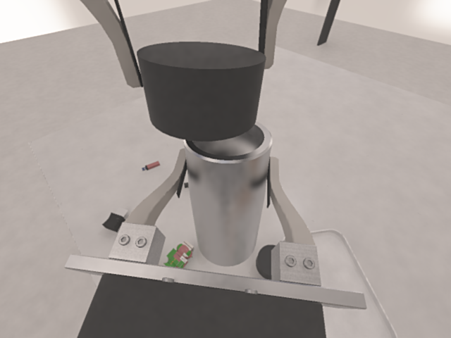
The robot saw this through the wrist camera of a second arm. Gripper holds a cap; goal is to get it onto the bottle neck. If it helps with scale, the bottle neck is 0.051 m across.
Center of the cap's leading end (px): (204, 113)
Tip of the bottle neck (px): (227, 134)
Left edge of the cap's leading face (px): (151, 112)
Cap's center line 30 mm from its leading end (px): (203, 52)
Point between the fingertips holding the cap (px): (204, 76)
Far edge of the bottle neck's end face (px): (225, 115)
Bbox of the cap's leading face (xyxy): [150, 94, 256, 141]
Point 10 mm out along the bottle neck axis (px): (228, 118)
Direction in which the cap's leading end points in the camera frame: [-0.05, 0.77, 0.64]
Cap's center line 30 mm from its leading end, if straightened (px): (200, 52)
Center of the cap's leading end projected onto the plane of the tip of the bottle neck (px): (205, 131)
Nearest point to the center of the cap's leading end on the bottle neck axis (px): (228, 116)
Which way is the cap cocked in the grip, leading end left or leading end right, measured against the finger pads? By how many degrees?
Left, 6°
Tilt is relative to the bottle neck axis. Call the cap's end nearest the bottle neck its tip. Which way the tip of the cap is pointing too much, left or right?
It points too much to the left.
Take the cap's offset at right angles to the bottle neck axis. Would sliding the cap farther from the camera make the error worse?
Yes
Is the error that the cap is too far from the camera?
Yes
